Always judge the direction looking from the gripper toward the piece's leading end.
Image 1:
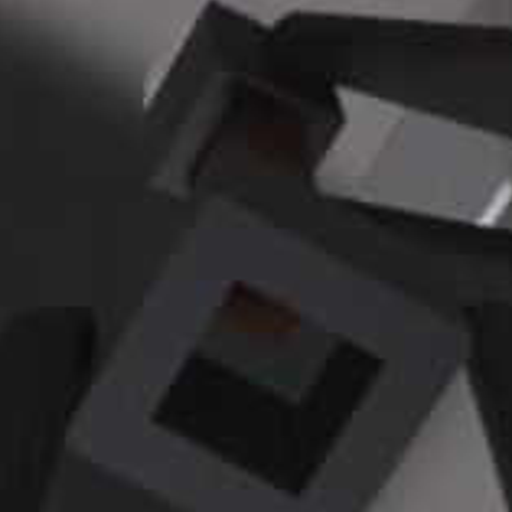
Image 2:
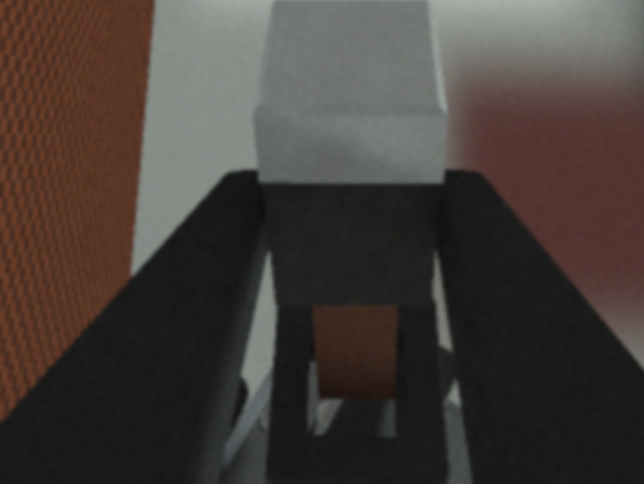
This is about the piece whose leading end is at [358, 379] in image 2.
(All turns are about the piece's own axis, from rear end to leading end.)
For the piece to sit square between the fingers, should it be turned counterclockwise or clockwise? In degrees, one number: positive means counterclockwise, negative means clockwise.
+31
